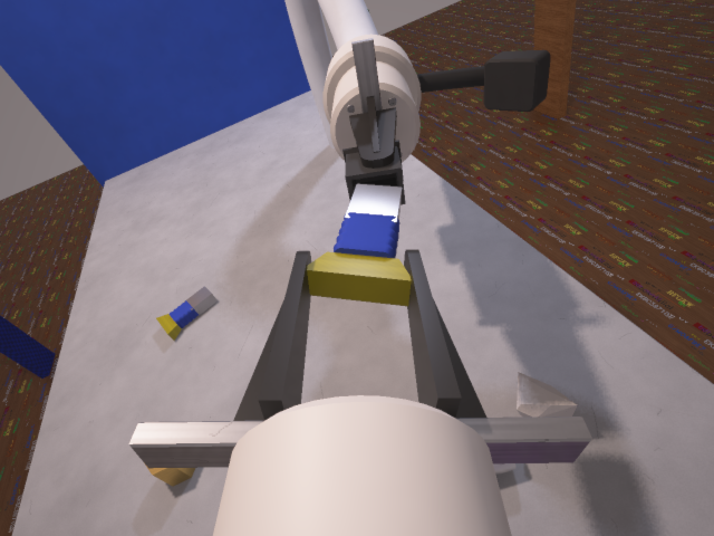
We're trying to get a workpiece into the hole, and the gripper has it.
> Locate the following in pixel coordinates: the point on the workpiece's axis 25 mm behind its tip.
[371, 228]
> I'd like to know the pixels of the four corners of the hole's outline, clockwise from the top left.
[351, 181], [396, 173], [399, 200], [356, 206]
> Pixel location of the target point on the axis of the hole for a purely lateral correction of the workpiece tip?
[377, 202]
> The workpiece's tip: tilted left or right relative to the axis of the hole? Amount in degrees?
right, 10 deg
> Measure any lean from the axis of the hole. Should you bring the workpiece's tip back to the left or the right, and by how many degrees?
The left, 10°
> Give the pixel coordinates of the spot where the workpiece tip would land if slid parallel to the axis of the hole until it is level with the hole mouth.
[377, 186]
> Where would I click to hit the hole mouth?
[376, 190]
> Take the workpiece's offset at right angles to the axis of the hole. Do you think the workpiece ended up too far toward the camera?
Yes
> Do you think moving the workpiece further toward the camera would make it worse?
Yes
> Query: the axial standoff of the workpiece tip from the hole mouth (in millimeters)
10.9 mm
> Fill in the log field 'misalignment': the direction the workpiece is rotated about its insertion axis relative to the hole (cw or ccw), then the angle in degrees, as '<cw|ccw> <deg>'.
cw 9
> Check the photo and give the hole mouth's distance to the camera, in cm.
19.3 cm
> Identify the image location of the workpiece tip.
[379, 197]
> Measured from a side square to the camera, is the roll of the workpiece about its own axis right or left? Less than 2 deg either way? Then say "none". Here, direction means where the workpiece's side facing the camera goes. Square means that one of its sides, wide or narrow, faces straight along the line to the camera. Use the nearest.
left
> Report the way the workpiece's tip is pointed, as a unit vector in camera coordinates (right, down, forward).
[0.17, -0.65, 0.74]
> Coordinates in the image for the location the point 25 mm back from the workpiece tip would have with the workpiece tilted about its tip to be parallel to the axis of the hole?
[381, 227]
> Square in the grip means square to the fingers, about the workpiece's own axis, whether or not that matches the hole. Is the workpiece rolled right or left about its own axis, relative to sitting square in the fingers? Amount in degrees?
0 deg
